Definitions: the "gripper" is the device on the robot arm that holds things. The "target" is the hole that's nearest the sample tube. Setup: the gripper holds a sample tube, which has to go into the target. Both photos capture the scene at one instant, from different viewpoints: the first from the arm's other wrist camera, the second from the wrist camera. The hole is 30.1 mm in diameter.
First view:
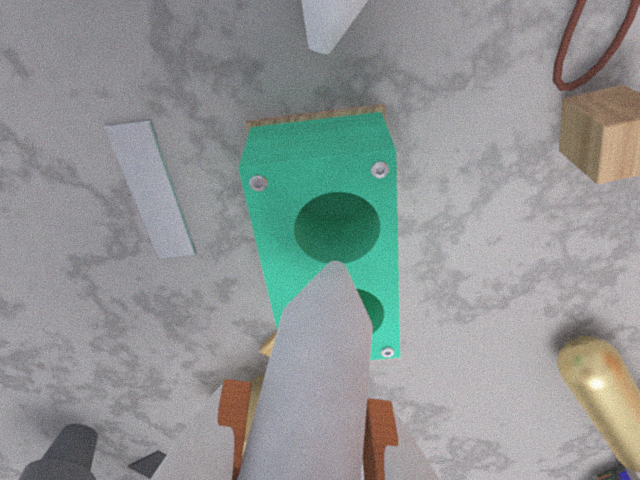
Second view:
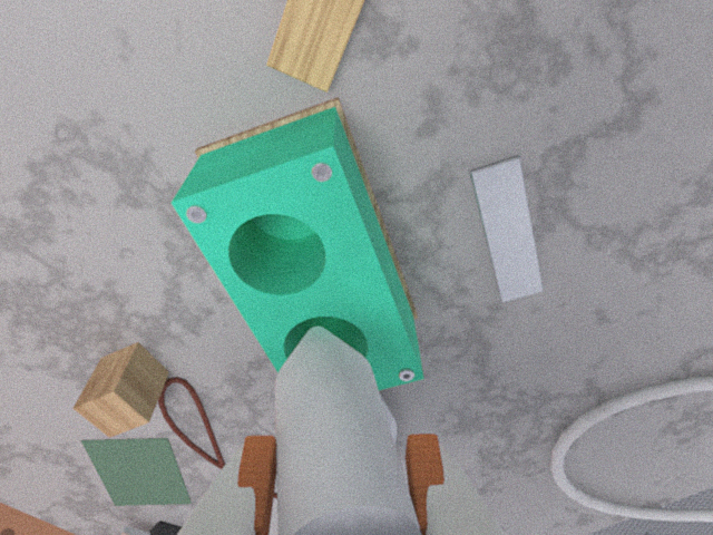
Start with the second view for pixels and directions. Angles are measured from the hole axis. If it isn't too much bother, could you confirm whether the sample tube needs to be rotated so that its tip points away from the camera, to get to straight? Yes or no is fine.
No

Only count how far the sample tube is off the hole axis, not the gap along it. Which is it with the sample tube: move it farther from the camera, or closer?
Move it farther from the camera, 11.6 mm.

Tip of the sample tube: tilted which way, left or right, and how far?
7° to the left

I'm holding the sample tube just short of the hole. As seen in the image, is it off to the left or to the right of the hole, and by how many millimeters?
To the left, 3.3 mm

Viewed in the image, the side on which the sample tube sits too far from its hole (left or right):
Left
